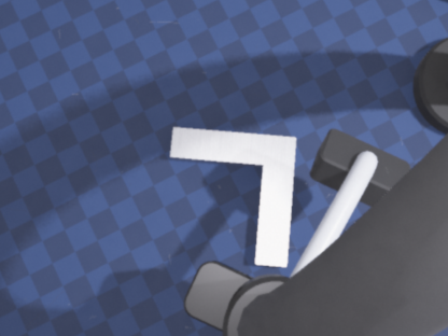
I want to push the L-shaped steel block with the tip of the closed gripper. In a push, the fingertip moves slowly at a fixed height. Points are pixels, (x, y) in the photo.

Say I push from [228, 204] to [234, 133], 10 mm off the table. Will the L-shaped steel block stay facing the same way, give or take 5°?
No.
